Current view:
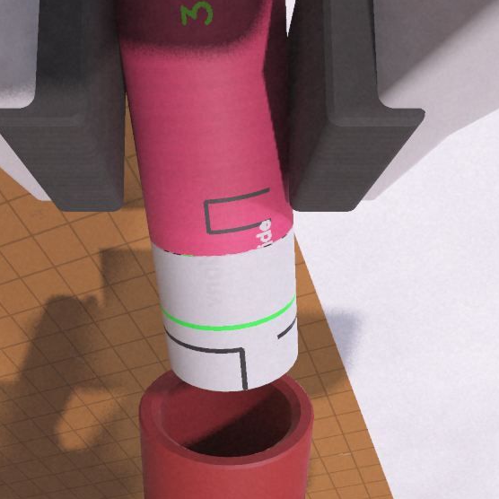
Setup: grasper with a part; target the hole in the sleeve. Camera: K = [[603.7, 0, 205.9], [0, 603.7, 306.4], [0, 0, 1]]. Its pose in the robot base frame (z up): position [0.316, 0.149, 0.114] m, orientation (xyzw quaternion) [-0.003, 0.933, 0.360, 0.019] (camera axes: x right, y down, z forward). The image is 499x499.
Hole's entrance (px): (225, 404)
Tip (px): (233, 354)
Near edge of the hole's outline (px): (224, 451)
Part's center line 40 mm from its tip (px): (204, 54)
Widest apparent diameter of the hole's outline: 134 px
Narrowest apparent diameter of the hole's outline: 84 px
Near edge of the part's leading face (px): (232, 393)
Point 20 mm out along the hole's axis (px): (228, 290)
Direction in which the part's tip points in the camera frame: [0.10, 0.87, 0.49]
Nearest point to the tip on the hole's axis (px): (227, 344)
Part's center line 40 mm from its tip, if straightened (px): (241, 51)
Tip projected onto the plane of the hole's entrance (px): (231, 415)
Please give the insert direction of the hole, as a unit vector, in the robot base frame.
[0.00, 0.97, 0.23]
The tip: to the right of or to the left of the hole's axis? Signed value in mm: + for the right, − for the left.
0.9
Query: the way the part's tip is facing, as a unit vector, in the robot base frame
[-0.10, 0.97, 0.22]
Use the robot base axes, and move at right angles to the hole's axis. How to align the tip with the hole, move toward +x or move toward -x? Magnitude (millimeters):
+x, 0.9 mm
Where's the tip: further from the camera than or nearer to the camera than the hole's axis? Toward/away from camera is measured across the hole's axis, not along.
Nearer
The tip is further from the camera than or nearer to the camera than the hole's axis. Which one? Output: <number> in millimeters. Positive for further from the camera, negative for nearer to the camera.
-2.5
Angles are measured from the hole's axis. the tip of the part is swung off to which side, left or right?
right
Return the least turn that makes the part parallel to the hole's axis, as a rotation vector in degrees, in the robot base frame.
[1, 1, -6]
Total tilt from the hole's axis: 6 degrees
